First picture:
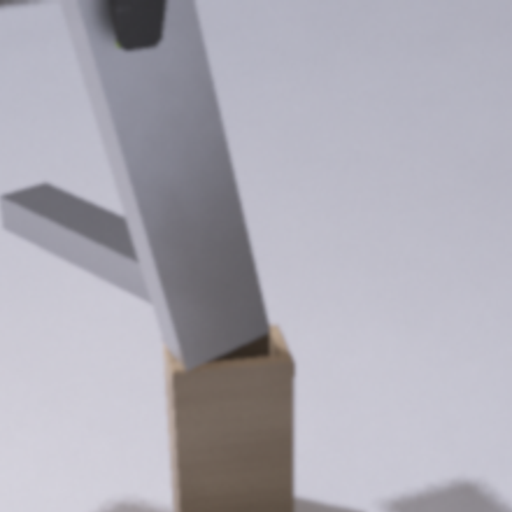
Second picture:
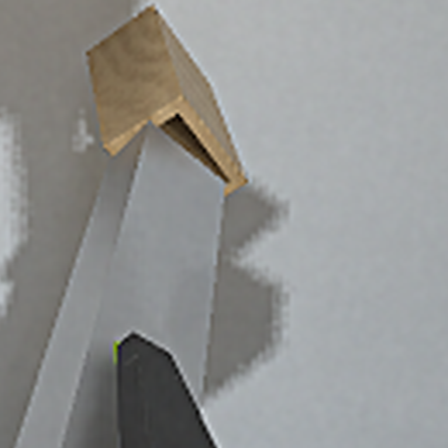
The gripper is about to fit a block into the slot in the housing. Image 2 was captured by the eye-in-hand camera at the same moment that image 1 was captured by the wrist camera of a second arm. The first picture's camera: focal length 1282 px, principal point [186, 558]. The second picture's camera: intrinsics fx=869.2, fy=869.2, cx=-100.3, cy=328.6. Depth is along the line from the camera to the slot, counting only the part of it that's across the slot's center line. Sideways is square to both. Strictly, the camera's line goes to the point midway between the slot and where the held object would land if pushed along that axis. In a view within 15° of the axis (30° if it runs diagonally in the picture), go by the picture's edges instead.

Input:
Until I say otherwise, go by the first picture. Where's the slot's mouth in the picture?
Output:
[226, 346]

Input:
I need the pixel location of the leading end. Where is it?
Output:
[217, 338]

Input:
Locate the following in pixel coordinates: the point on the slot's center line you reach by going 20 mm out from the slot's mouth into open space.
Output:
[223, 238]

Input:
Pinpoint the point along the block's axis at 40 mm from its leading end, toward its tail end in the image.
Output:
[160, 128]

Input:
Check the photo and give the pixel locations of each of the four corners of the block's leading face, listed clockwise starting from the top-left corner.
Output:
[164, 344], [246, 305], [271, 331], [186, 371]

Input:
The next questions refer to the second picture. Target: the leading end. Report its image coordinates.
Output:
[166, 171]

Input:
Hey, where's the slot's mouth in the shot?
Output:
[177, 166]

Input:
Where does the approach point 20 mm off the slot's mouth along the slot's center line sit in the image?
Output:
[197, 236]

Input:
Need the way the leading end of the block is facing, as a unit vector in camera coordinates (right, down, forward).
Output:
[0.33, -0.60, 0.73]

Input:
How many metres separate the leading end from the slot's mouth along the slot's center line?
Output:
0.003 m

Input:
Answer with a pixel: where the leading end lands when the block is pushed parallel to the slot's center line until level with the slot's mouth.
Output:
[163, 163]

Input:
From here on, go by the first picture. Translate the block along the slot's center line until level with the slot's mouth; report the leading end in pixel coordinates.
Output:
[217, 351]

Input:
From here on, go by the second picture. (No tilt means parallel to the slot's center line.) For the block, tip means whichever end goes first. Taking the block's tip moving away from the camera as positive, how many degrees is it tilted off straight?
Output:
9°

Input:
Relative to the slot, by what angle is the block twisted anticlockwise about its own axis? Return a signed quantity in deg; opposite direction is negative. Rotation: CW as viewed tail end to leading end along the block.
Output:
15

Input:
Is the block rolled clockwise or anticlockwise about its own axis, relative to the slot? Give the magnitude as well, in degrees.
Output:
Anticlockwise, 15°

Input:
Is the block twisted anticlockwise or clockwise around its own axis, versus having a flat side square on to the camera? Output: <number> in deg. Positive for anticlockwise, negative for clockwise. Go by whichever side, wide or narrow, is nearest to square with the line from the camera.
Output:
-33

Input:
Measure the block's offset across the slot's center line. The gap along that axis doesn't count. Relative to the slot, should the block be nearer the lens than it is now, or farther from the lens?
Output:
Farther

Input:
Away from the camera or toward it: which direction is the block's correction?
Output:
Away from the camera.

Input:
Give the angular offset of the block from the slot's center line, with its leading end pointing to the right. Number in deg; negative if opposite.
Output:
12

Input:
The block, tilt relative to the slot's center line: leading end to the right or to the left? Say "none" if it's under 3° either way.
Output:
Right

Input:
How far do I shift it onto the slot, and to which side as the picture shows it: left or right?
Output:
2 mm to the right

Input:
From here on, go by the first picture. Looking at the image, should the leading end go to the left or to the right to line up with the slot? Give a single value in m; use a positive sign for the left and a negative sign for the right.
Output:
-0.002

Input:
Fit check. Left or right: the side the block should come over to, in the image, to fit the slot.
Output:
Right
